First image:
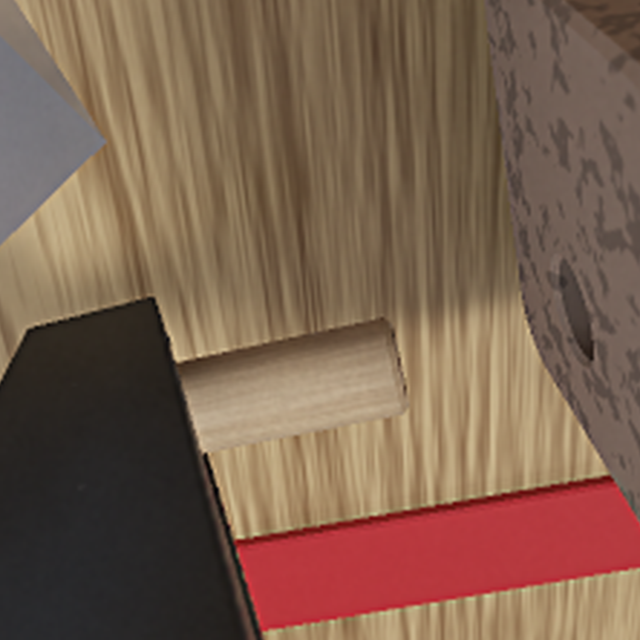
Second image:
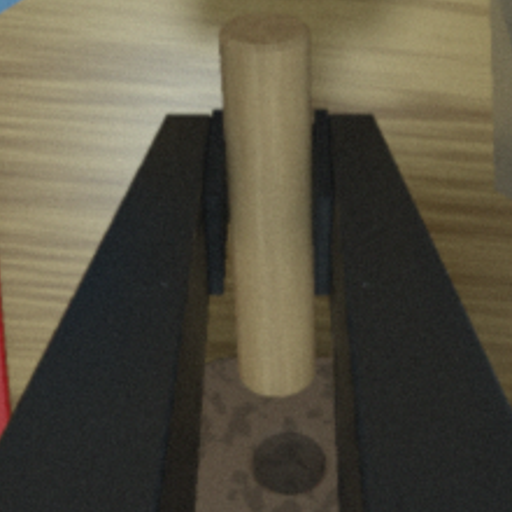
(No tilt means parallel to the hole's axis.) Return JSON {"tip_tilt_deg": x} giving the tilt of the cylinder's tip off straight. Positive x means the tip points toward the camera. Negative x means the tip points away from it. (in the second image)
{"tip_tilt_deg": 8}

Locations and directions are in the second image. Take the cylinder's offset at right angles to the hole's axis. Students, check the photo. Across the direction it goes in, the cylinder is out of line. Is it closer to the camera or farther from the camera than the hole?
Farther

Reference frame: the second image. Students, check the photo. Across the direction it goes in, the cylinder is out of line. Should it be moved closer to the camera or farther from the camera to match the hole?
Closer

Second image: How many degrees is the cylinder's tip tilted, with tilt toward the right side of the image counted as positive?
2°

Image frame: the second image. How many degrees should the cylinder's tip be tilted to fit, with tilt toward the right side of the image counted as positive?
-2°

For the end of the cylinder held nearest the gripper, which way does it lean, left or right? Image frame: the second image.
left

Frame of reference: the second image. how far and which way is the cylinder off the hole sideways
2.0 mm left

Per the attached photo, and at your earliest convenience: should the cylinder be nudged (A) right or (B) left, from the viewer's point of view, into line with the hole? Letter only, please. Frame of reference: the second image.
A
